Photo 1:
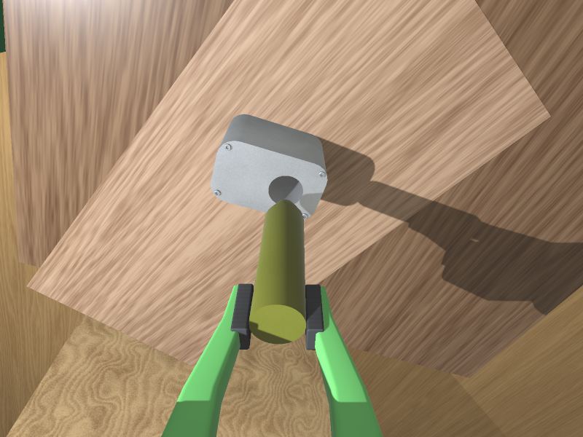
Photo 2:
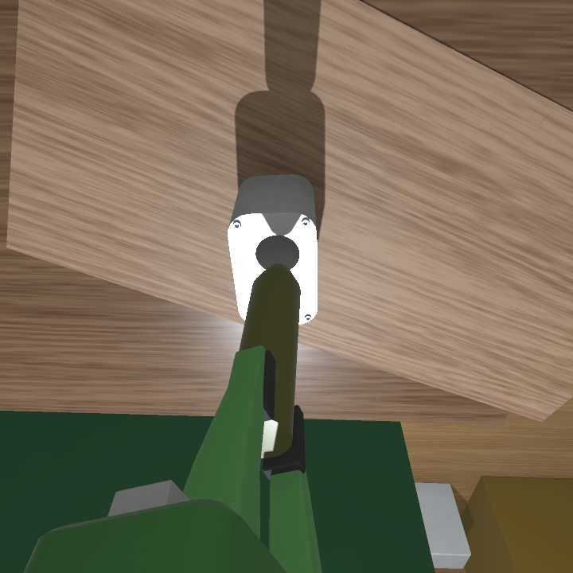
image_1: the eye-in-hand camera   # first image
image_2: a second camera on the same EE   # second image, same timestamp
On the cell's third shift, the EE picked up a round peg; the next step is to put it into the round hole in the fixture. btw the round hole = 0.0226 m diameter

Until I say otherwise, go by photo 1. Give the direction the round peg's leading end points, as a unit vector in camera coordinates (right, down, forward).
[0.02, -0.52, 0.85]
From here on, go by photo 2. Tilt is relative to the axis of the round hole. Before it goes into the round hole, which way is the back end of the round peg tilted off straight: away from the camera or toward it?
The back end is tilted 1.6° away from the camera.
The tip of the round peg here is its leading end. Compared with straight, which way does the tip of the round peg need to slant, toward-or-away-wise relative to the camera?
Away from the camera
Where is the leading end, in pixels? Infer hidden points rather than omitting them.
(278, 273)
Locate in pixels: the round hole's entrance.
(277, 254)
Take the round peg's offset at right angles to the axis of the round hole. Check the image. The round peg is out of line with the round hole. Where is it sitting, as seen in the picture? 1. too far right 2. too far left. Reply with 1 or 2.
1
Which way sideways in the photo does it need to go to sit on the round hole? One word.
left
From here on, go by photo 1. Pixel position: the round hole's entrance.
(285, 191)
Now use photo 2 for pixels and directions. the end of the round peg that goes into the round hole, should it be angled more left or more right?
left
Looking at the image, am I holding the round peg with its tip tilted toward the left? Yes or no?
No
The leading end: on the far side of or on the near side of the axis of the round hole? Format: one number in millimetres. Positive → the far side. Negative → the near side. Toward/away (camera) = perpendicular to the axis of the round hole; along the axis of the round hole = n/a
-0.5
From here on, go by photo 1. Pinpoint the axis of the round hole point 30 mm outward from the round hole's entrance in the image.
(284, 217)
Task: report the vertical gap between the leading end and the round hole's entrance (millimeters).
18.1 mm
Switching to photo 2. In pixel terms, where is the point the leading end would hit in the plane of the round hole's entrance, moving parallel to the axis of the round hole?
(279, 253)
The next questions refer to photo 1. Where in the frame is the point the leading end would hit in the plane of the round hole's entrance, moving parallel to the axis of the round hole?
(285, 192)
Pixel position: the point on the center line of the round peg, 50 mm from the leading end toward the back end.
(281, 260)
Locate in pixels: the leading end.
(285, 208)
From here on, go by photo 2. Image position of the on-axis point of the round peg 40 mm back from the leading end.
(271, 331)
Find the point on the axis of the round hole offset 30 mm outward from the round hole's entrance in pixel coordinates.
(275, 289)
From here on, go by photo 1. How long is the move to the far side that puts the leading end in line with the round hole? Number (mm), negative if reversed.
-1.1
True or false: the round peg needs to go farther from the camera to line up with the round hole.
False
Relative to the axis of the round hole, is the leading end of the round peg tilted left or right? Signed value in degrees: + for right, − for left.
0.7
